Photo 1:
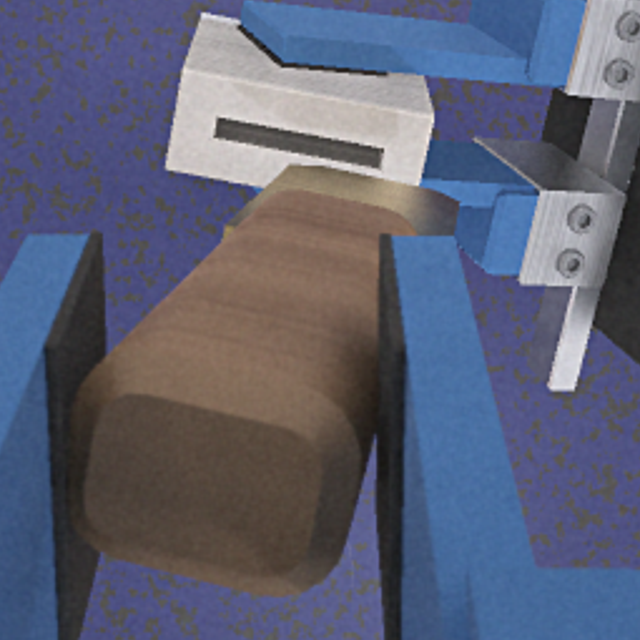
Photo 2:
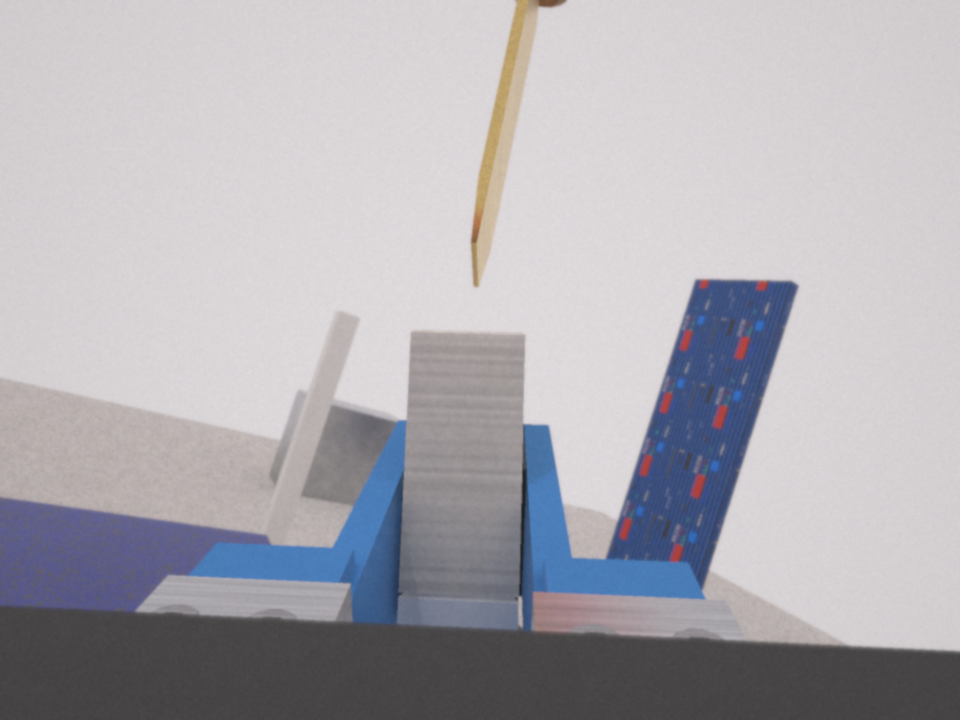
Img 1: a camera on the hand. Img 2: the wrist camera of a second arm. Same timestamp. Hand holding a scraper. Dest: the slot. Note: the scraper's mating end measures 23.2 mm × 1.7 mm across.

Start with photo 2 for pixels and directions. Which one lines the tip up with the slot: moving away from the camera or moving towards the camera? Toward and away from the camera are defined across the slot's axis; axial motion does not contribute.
Away
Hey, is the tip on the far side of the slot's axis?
No
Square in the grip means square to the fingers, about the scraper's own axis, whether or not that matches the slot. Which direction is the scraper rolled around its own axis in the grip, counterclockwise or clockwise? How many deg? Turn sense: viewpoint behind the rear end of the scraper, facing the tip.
Clockwise, 11°
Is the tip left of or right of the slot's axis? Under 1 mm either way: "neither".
neither
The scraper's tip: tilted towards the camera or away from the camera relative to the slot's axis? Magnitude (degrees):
Towards, 8°
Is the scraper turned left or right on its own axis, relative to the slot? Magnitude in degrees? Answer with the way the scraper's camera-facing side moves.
Right, 1°
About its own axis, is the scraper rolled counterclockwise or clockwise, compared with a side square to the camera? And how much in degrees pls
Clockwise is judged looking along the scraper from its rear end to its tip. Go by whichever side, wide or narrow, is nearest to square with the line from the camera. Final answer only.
Clockwise, 6°
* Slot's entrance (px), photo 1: [298, 143]
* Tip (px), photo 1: [377, 180]
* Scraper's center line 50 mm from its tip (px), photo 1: [339, 246]
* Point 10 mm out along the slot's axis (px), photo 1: [297, 165]
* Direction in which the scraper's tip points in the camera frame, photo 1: [0.15, -0.07, 0.99]
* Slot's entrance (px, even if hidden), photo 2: [474, 348]
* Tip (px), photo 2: [474, 266]
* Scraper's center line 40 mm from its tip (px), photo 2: [521, 47]
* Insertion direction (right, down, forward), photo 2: [-0.03, 0.99, -0.11]
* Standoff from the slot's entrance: 10.8 mm
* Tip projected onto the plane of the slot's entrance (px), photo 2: [472, 338]
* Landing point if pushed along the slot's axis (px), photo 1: [375, 156]
